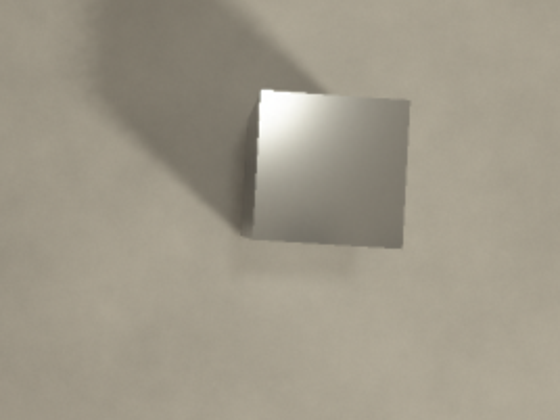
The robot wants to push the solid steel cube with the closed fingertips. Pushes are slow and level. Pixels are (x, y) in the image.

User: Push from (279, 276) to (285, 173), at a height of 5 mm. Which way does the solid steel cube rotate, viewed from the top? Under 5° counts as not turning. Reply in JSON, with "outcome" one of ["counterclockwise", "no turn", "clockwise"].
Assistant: {"outcome": "clockwise"}
